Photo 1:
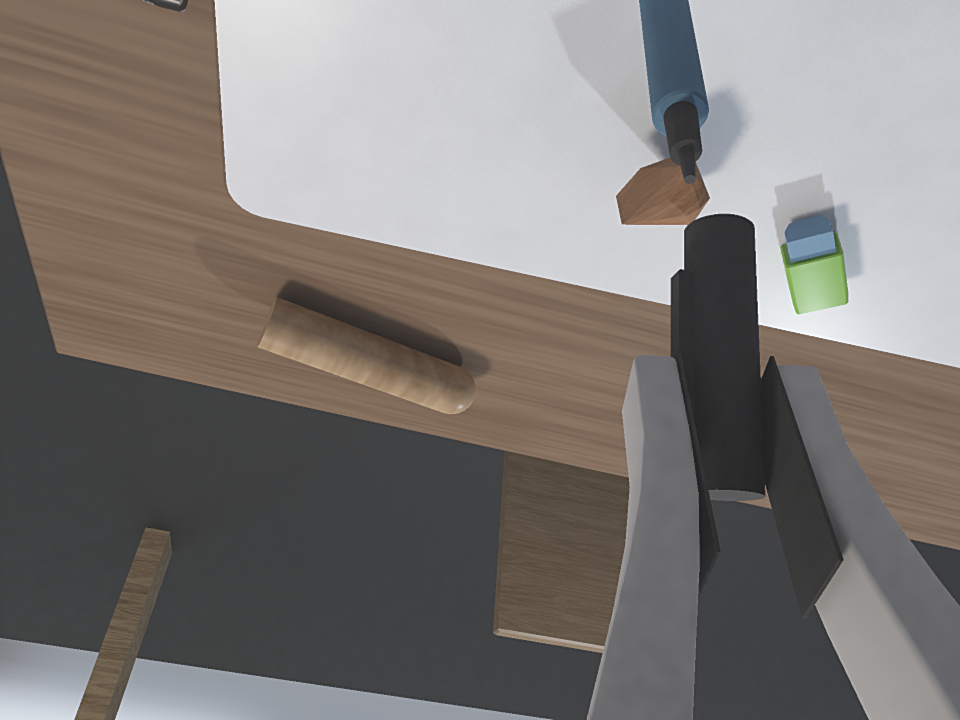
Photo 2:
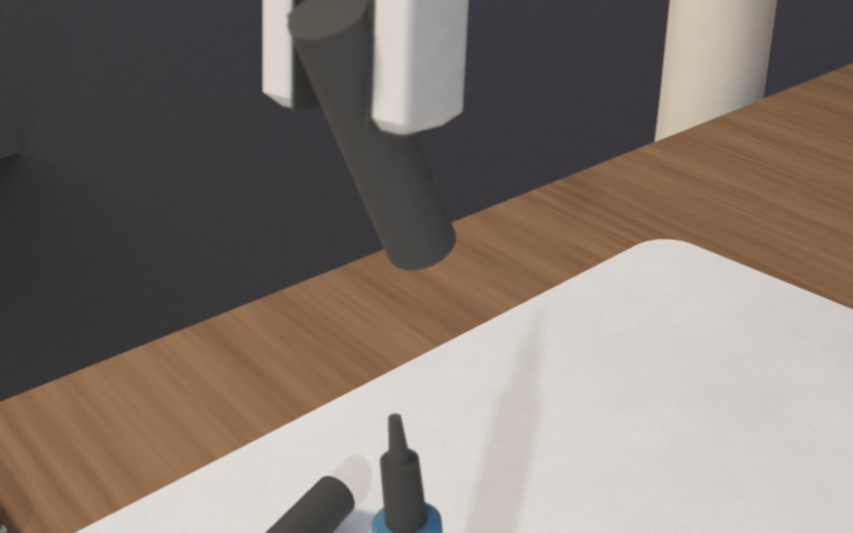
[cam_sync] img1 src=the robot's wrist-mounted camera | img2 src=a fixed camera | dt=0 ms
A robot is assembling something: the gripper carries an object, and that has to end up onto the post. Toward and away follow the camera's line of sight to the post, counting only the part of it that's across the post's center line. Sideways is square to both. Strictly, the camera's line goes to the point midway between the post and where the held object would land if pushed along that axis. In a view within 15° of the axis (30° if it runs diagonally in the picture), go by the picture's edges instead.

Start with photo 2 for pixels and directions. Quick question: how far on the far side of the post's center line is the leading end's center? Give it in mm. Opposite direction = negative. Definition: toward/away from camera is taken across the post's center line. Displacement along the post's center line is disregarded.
8.7

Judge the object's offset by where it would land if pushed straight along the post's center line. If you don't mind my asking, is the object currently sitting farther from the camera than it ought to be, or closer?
farther
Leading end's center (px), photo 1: [718, 229]
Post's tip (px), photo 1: [689, 179]

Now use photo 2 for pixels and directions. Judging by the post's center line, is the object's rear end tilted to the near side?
Yes

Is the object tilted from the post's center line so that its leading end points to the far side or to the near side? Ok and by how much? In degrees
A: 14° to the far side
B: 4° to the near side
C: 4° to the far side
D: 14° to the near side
A

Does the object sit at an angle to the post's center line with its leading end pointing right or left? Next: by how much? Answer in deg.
Right, 13°
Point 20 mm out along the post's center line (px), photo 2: [383, 316]
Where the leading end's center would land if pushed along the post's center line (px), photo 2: [434, 383]
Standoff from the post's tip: 27.5 mm
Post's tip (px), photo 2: [394, 417]
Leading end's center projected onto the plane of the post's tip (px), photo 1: [702, 133]
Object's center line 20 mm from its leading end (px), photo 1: [721, 336]
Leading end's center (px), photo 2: [422, 245]
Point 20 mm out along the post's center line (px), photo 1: [699, 246]

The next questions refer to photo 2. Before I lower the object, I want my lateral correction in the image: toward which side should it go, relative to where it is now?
The left.
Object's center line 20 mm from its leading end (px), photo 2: [384, 154]

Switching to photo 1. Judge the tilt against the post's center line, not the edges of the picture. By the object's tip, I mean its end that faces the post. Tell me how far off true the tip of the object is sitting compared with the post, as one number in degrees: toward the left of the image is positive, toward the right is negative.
-7°

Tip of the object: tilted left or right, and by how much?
Right by 7°
